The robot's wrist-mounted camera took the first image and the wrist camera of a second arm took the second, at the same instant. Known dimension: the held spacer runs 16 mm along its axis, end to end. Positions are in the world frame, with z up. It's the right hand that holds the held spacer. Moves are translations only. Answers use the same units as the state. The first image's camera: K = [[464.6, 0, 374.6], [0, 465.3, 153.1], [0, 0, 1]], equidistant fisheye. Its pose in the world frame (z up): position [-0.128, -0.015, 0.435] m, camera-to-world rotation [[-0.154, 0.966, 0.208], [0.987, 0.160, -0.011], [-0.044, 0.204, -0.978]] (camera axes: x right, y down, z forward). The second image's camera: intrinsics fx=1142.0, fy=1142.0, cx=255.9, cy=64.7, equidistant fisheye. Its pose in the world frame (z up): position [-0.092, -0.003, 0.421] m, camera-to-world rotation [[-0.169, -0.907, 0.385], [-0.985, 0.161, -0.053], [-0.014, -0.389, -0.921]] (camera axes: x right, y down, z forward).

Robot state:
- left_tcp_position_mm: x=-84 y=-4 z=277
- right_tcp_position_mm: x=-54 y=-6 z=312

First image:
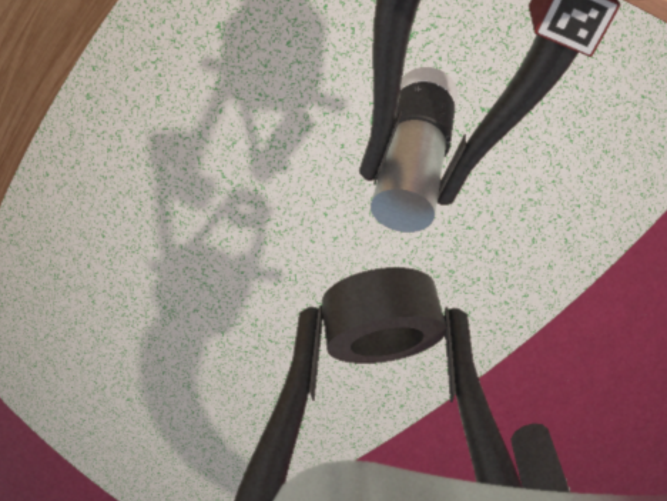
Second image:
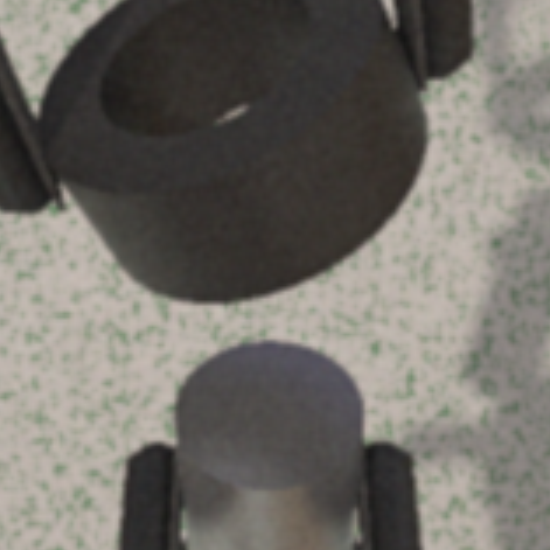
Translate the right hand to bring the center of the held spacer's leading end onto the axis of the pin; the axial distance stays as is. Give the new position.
x=-64 y=-5 z=318
